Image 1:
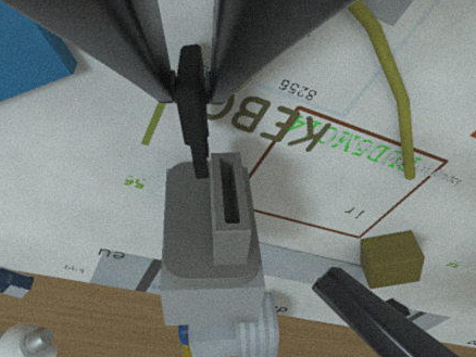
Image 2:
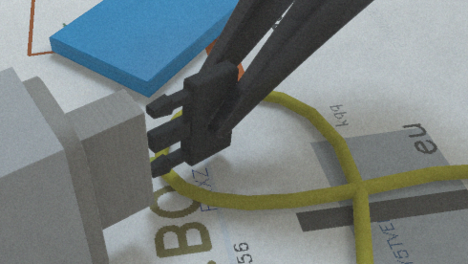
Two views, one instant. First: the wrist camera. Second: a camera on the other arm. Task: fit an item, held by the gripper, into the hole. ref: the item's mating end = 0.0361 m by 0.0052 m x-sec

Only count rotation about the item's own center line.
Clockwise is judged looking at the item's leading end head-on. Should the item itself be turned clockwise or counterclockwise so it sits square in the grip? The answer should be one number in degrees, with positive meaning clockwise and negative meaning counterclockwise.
-0.2
